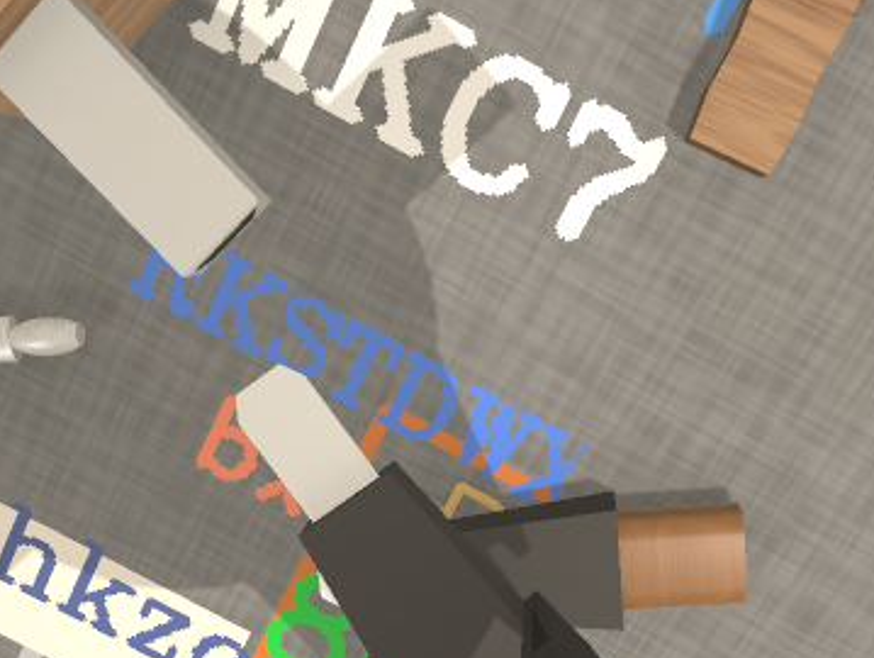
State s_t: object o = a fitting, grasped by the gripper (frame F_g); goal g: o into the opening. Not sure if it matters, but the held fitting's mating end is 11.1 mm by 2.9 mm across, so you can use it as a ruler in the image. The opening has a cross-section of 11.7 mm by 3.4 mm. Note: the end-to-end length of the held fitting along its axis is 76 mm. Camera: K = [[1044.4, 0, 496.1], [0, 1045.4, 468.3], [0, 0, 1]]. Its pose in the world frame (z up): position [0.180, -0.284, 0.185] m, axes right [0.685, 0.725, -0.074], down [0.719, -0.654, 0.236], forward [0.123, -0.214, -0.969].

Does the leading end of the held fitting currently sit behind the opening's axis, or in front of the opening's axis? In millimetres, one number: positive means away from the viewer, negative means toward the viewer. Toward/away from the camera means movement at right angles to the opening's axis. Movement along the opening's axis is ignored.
3
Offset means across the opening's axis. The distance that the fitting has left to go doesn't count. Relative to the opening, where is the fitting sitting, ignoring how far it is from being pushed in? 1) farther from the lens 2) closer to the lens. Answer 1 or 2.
1
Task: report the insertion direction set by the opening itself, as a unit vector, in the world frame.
[-1.00, 0.00, 0.00]
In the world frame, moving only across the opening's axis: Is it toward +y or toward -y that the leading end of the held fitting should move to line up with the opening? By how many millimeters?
+y, 10 mm
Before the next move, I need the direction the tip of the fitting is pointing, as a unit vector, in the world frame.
[-0.99, 0.14, 0.01]
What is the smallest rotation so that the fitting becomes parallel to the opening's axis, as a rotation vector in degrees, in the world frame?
[0, -1, 8]
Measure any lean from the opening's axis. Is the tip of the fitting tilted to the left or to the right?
The tip is tilted to the right.
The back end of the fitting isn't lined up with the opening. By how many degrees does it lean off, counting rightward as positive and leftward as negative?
-8°
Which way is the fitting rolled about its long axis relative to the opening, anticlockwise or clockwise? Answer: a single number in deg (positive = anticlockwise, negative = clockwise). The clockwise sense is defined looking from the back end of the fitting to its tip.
-6
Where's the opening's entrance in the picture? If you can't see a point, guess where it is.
(228,239)
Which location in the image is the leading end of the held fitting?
(258,379)
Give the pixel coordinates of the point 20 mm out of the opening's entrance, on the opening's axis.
(337,353)
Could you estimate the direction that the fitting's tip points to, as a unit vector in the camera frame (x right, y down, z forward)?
[-0.58, -0.80, -0.16]
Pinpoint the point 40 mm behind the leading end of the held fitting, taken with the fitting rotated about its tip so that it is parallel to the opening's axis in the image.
(464,590)
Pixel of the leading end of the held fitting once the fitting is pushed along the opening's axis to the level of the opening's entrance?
(176,295)
